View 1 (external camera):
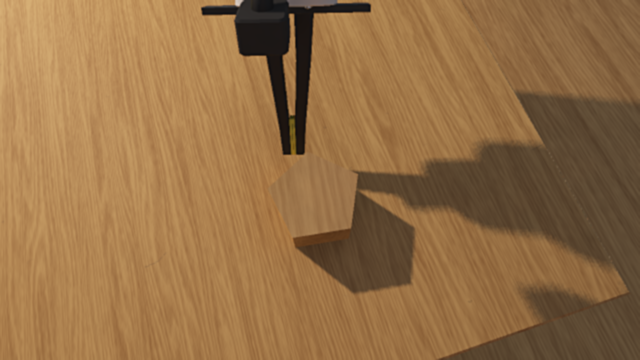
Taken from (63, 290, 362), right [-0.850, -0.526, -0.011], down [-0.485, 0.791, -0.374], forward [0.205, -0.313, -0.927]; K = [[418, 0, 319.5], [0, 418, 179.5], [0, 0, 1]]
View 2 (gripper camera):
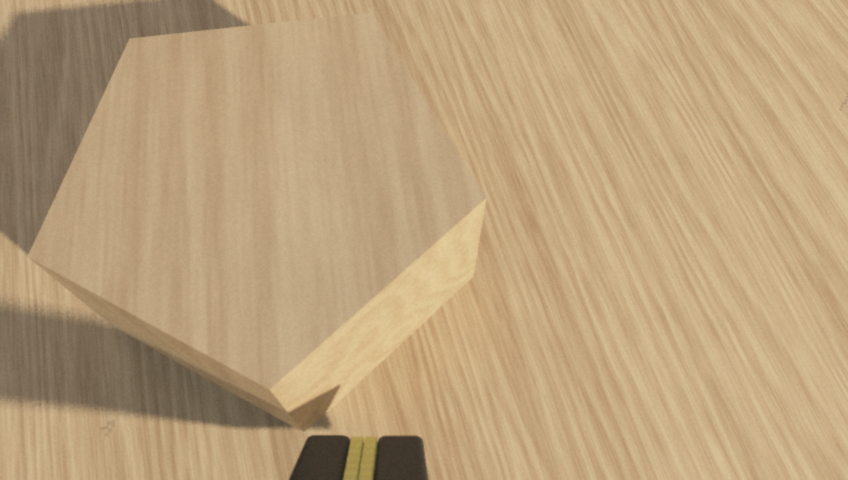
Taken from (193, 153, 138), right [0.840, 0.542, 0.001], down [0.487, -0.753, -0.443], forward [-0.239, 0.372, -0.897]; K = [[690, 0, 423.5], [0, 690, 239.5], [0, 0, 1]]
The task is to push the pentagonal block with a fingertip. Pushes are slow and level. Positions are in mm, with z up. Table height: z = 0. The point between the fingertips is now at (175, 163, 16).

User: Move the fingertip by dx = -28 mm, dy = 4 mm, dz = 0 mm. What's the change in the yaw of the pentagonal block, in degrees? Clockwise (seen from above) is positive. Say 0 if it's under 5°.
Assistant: 20

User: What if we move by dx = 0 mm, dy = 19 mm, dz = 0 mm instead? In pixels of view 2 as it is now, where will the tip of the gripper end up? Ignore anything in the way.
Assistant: (426, 370)

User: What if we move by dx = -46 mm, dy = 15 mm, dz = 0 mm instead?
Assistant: (214, 263)

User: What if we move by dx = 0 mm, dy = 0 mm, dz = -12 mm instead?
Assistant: (371, 475)
